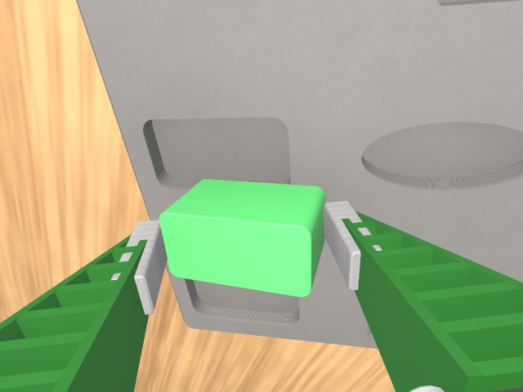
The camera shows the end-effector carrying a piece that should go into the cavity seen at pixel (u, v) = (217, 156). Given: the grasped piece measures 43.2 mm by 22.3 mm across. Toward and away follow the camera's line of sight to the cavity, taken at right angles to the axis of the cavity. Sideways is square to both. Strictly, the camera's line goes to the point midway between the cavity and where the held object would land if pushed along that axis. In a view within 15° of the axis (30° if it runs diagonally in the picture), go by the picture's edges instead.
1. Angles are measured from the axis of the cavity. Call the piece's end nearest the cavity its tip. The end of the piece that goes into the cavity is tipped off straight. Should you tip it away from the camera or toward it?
toward
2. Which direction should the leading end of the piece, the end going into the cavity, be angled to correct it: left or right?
left
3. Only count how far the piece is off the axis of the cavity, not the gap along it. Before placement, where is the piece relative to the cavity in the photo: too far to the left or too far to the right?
It's too far to the right.
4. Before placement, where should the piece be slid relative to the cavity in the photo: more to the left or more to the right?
It should be slid more to the left.
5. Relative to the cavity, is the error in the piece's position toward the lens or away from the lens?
Away from the lens
